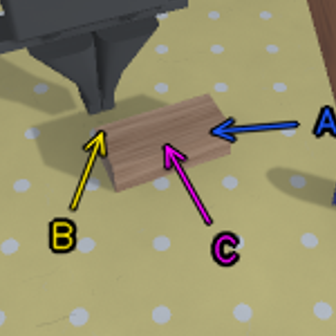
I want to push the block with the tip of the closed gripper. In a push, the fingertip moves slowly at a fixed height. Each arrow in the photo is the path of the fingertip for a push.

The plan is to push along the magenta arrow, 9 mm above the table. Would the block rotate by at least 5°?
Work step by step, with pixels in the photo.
The push goes from (208, 222) to (167, 147).
In the photo, it goes mostly up.
The center of mass is at (164, 141).
The push's line passes through the center of mass.
Pushing up, through the center of mass, slides it with almost no turn.
Answer: No.
